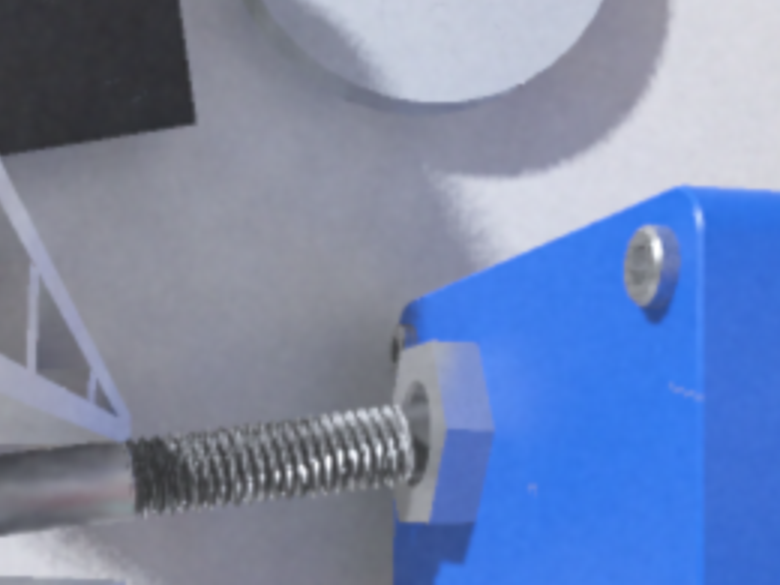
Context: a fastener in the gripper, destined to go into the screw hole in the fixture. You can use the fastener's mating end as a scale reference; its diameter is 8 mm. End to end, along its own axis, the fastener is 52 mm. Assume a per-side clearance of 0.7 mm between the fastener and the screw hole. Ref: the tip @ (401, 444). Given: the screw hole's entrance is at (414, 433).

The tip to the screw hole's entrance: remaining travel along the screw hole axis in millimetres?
1 mm

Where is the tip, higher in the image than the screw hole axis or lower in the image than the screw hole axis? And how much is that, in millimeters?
lower, 1 mm

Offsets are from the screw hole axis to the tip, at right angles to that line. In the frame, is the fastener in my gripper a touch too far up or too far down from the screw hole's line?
down

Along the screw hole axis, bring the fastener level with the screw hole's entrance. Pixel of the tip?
(408, 444)

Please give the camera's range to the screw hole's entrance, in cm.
15.6 cm

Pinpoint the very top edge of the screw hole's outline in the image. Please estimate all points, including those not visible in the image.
(416, 385)

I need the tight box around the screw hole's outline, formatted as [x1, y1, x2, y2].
[400, 385, 429, 482]

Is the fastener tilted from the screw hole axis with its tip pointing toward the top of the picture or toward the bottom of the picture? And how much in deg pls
up, 9°

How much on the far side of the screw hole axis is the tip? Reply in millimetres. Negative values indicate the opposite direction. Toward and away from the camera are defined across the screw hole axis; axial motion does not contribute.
2

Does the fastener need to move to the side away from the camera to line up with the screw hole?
No

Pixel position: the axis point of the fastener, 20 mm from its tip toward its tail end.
(200, 470)
